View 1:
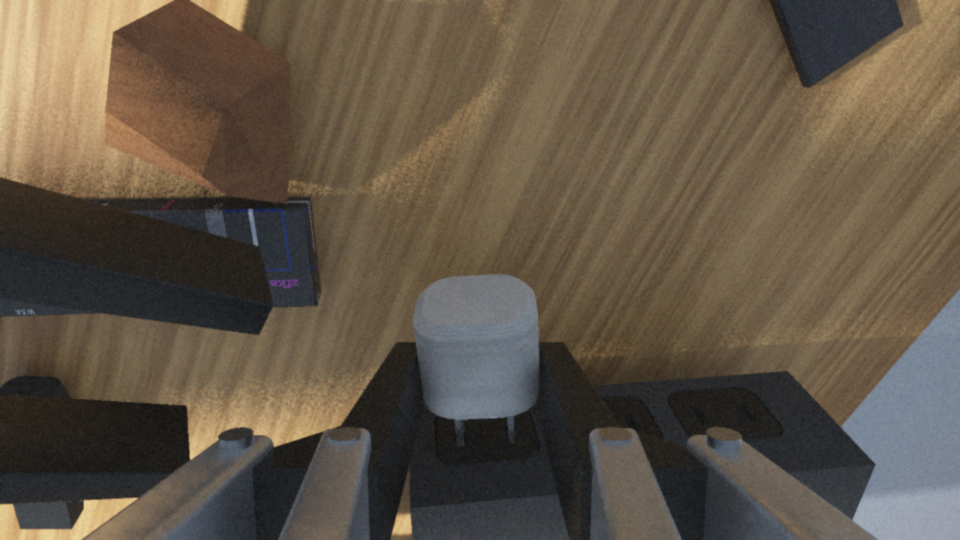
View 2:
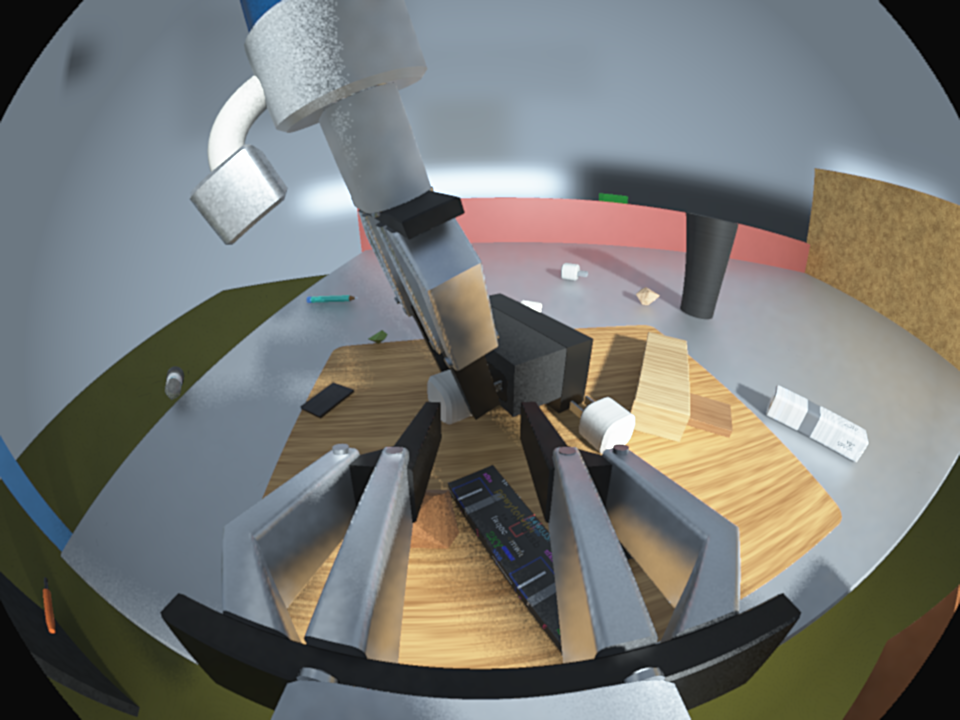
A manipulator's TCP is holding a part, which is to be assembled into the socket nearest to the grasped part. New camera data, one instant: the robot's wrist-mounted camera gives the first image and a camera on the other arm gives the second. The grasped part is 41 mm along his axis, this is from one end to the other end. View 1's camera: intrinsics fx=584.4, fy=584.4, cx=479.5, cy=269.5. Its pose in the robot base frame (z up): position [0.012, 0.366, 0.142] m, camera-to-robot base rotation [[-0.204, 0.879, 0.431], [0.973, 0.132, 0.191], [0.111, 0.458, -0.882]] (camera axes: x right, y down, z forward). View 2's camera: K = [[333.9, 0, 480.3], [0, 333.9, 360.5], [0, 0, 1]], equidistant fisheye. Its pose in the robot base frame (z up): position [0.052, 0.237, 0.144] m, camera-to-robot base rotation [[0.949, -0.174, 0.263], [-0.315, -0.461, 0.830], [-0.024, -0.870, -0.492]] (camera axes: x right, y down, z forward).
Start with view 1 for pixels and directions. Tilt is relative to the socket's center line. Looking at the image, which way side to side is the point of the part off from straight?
Right
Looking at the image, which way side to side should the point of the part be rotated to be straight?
Left
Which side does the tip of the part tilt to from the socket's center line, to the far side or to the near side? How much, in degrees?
1° to the far side
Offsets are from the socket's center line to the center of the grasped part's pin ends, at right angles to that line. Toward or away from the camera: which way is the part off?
Toward the camera
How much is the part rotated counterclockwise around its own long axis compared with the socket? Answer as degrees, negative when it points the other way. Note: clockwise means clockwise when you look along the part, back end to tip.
-6
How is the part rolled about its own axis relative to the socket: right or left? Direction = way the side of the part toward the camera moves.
Left
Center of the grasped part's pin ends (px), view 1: (486, 436)
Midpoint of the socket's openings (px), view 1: (485, 433)
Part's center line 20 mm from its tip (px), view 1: (480, 374)
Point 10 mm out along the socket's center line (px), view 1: (485, 403)
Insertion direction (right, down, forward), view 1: [0.00, 0.89, 0.46]
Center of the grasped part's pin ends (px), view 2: (495, 379)
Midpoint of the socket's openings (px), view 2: (495, 381)
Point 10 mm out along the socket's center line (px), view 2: (482, 386)
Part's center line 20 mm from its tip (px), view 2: (467, 389)
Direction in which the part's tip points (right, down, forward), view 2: [0.83, -0.28, 0.49]
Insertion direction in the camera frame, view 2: [0.86, -0.27, 0.43]
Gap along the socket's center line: 0.6 mm
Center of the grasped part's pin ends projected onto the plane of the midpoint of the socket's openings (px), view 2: (496, 379)
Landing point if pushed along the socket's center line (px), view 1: (486, 438)
